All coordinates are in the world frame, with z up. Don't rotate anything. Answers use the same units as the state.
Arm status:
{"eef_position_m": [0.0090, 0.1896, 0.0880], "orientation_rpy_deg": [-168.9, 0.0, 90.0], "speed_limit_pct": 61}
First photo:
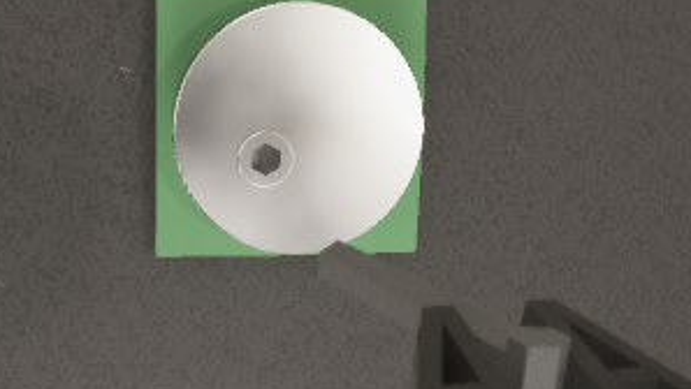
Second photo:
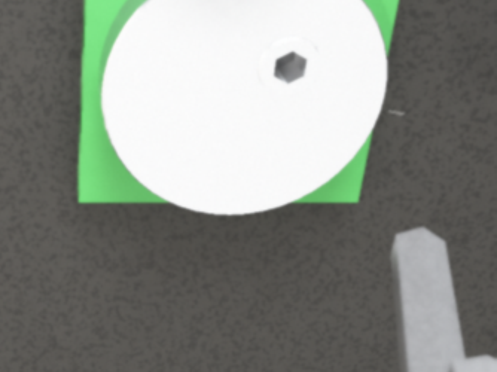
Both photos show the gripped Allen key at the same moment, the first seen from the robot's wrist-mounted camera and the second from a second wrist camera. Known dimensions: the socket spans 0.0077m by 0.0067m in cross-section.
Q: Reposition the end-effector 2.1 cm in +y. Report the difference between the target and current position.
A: [0.0000, 0.0210, 0.0000]
